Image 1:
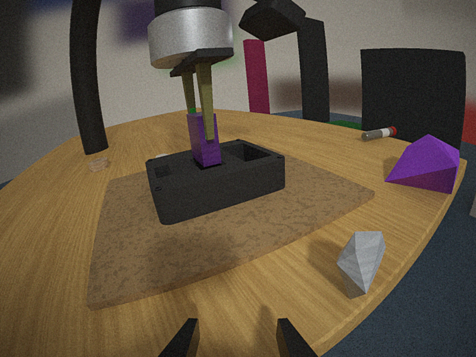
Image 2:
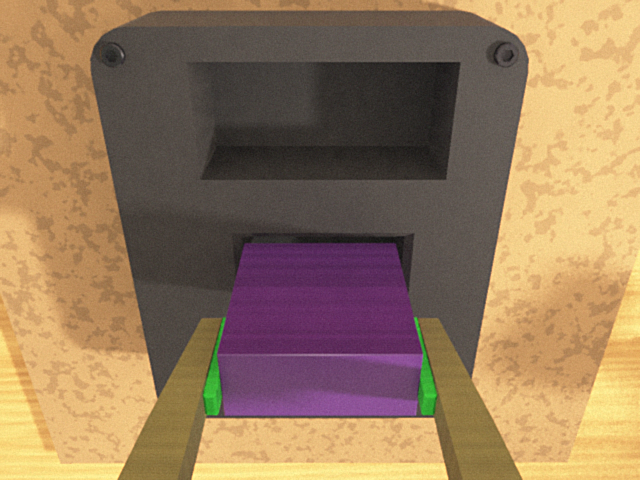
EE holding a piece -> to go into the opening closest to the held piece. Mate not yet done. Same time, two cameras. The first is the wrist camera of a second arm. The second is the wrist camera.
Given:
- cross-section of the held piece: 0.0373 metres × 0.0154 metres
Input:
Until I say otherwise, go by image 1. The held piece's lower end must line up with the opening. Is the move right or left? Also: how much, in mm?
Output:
Left, 1 mm
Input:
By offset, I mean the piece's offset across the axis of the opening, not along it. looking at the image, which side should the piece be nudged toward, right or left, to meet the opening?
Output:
left
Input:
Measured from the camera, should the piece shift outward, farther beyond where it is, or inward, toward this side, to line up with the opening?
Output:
Inward
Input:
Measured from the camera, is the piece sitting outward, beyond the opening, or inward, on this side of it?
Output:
Outward
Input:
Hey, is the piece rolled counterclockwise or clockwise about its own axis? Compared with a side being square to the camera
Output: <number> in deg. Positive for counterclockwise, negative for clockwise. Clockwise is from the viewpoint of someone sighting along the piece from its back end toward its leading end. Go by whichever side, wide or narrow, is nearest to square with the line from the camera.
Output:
15
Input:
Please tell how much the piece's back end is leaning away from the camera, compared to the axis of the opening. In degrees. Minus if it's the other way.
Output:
0
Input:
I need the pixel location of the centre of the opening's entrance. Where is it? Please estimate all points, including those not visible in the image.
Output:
x=205, y=160
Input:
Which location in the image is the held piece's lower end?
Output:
x=206, y=159
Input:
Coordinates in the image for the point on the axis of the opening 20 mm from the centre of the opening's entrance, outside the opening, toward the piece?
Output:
x=201, y=138
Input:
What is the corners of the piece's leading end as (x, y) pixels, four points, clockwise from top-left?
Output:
x=192, y=156, x=207, y=153, x=221, y=162, x=204, y=167
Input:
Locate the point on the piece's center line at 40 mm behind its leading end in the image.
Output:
x=199, y=115
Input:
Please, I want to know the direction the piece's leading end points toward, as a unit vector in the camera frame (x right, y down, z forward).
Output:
[0.09, 0.92, 0.39]
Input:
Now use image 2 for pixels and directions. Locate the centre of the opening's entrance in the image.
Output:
x=323, y=272
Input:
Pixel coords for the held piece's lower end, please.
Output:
x=320, y=269
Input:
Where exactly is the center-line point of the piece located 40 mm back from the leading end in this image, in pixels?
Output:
x=320, y=381
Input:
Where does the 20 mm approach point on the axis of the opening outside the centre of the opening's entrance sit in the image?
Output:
x=323, y=321
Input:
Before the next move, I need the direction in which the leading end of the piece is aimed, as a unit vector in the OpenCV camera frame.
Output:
[0.00, -0.48, 0.88]
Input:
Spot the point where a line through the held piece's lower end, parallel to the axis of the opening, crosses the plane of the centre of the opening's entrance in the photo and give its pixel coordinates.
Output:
x=319, y=268
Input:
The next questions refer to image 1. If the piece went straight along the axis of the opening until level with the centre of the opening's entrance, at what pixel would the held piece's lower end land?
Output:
x=206, y=159
